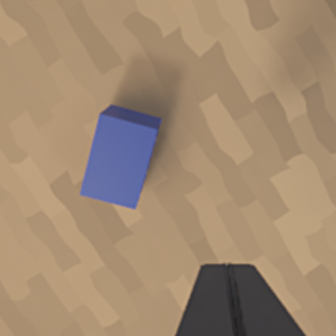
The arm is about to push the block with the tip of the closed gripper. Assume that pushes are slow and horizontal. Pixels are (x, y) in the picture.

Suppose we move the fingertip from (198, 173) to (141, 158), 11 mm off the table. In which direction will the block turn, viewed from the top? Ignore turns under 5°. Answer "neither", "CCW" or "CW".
neither
